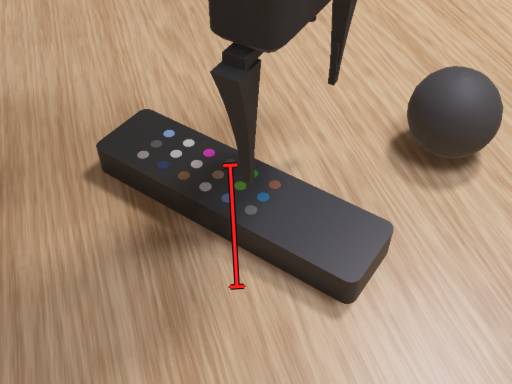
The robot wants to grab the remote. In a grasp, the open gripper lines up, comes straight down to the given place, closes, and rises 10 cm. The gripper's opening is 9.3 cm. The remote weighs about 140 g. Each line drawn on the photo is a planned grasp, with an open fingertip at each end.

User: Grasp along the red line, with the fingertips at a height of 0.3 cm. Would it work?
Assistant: No
